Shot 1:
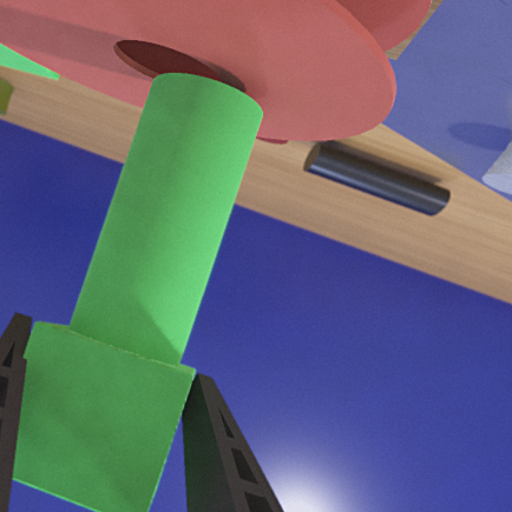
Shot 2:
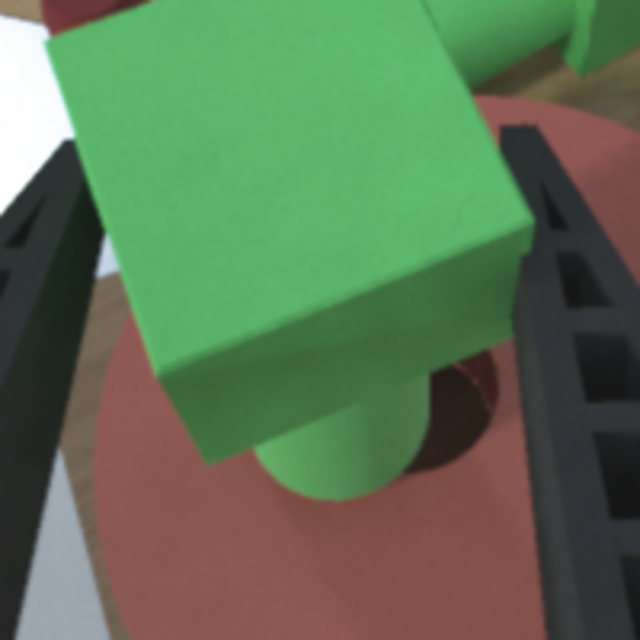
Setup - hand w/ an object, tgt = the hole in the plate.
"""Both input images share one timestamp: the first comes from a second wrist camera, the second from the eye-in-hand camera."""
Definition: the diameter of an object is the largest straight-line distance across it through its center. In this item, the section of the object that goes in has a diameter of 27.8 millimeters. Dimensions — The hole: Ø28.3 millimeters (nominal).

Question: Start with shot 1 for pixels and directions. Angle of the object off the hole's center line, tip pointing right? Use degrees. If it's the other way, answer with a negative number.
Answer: -1
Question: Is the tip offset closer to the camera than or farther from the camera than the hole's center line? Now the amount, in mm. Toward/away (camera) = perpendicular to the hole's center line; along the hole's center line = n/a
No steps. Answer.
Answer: Closer, 2.5 mm
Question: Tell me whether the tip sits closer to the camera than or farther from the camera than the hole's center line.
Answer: Closer
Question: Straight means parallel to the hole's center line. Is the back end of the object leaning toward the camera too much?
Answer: Yes
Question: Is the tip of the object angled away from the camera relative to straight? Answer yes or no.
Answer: yes
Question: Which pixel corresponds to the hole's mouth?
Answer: x=167, y=67
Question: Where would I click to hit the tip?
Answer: x=206, y=100
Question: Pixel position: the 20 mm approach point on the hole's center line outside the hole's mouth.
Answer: x=139, y=144
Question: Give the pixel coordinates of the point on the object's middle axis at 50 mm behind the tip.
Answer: x=140, y=296
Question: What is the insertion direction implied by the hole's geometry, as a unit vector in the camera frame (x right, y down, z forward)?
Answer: [0.34, -0.94, -0.05]
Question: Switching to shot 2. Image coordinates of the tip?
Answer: x=337, y=405
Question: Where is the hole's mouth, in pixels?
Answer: x=408, y=383
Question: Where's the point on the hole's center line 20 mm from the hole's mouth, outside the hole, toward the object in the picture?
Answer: x=407, y=334
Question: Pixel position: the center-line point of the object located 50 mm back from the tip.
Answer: x=314, y=294
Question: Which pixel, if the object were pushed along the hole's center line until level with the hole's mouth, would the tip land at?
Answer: x=339, y=416
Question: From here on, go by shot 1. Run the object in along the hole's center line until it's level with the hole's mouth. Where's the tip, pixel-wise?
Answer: x=214, y=80
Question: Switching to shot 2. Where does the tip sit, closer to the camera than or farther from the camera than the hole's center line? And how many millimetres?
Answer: Closer, 4.2 mm
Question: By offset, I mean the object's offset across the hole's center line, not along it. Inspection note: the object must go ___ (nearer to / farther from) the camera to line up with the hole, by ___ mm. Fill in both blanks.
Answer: Farther from, 4.2 mm
